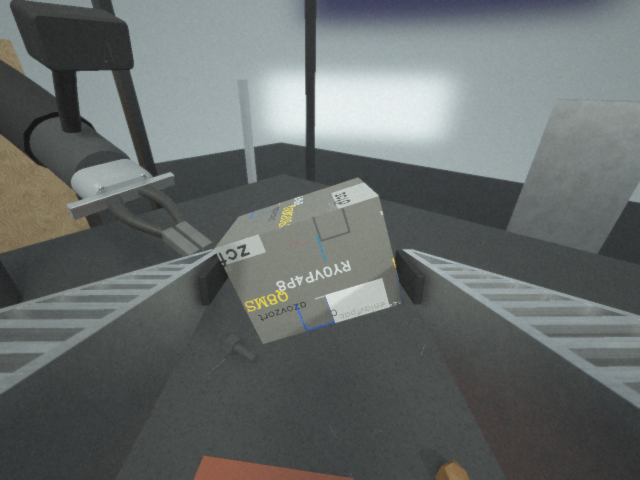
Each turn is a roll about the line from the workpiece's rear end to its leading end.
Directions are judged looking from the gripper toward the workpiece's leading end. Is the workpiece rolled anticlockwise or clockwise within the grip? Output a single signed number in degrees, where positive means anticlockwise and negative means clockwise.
18
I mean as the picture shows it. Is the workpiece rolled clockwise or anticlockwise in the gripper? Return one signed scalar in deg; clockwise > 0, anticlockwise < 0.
-18
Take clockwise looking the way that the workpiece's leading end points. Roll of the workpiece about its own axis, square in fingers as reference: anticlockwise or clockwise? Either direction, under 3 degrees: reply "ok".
anticlockwise
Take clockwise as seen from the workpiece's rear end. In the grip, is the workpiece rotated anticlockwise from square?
yes
